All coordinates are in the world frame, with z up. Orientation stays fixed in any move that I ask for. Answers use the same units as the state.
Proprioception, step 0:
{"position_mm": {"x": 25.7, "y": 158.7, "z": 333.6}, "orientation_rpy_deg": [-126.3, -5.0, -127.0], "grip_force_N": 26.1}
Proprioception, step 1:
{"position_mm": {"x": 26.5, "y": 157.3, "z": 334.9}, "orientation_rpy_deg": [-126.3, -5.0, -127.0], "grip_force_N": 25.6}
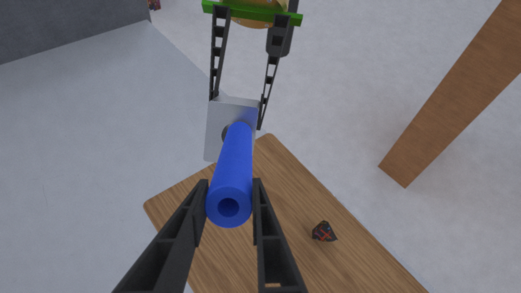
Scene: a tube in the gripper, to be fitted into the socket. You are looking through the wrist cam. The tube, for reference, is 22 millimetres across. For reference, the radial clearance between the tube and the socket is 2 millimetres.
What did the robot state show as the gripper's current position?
{"x": 26.5, "y": 157.3, "z": 334.9}
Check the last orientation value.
[-126.3, -5.0, -127.0]
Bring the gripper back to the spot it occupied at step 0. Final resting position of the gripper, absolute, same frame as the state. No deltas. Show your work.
Now at {"x": 26.5, "y": 157.3, "z": 334.9}
Move by {"x": -0.8, "y": 1.4, "z": -1.3}
x: 26.5 - 0.8 = 25.7
y: 157.3 + 1.4 = 158.7
z: 334.9 - 1.3 = 333.6
Answer: {"x": 25.7, "y": 158.7, "z": 333.6}
